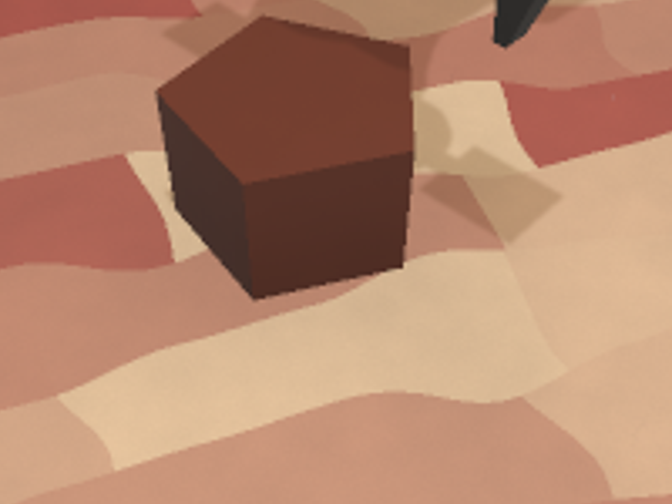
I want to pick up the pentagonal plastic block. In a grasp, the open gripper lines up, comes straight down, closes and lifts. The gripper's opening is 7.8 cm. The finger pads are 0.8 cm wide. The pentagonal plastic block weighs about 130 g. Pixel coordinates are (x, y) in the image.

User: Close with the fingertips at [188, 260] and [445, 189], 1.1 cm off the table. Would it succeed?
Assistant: Yes.
